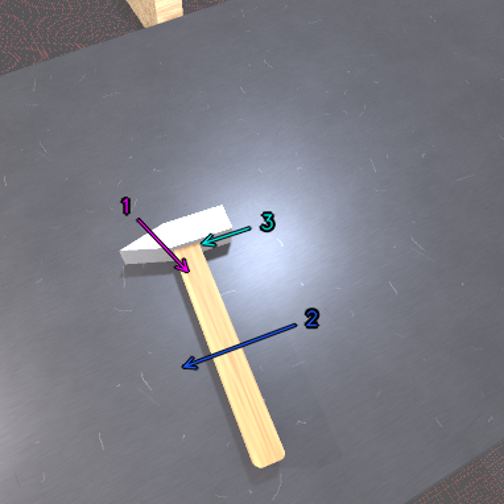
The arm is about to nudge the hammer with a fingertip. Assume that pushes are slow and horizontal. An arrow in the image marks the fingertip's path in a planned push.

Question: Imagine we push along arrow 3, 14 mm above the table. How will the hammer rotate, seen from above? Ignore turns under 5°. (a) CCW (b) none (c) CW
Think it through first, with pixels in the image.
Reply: The push goes from [249, 228] to [203, 243].
In the image, it goes mostly left.
The center of mass is at [189, 248].
The push's line passes through the center of mass.
Pushing left, through the center of mass, slides it with almost no turn.
Answer: b
